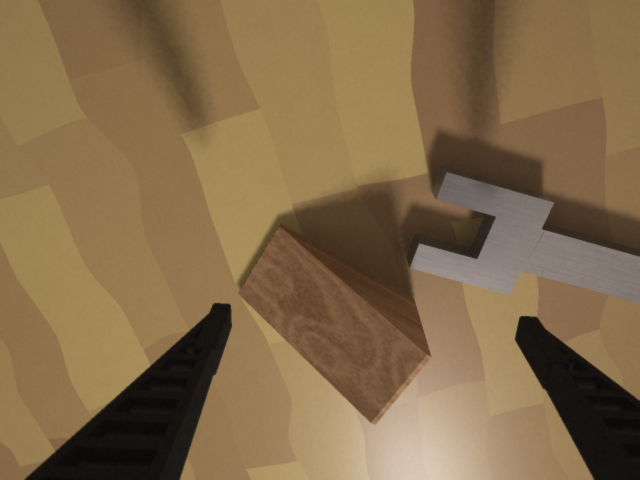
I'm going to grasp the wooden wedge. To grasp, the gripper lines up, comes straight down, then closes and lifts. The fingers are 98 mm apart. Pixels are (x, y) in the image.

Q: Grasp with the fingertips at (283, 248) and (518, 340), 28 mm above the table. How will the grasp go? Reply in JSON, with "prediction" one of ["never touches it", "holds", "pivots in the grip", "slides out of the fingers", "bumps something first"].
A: {"prediction": "never touches it"}
